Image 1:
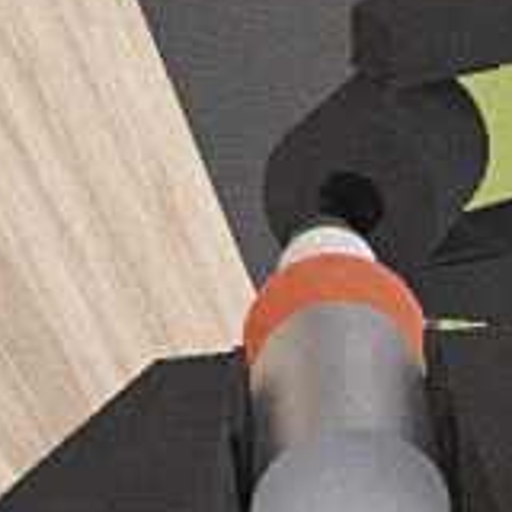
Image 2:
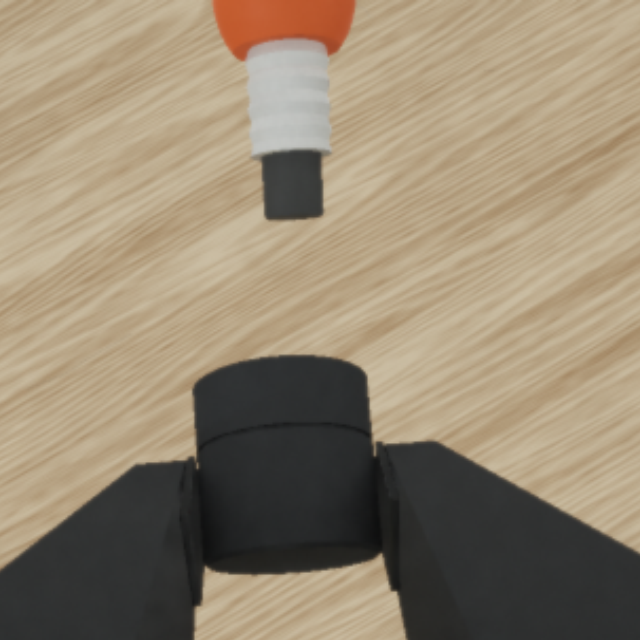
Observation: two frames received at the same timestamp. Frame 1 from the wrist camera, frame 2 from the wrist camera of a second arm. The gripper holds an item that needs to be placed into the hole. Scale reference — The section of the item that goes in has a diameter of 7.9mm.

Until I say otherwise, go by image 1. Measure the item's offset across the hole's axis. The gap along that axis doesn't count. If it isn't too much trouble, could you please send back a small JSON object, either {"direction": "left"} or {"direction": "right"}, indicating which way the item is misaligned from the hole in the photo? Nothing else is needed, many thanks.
{"direction": "right"}
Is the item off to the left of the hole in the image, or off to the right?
It's off to the right.
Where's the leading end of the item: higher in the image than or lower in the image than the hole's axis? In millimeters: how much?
4 mm higher
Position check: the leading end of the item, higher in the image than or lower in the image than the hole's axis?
higher
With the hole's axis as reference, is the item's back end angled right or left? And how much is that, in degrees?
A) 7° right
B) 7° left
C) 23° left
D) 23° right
D
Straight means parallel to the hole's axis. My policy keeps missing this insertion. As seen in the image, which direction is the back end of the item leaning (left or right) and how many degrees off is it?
Right, 23 degrees
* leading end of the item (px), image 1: [324, 249]
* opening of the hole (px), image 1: [348, 206]
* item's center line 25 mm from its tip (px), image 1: [334, 344]
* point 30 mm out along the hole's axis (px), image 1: [253, 307]
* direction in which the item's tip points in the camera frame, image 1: [-0.03, -0.53, 0.85]
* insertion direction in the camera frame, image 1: [0.37, -0.54, 0.76]
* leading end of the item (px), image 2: [294, 217]
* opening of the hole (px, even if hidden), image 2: [279, 387]
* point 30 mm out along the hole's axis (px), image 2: [264, 180]
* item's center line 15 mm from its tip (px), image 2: [288, 92]
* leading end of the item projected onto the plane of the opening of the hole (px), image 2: [306, 371]
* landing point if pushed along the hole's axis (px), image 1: [387, 181]
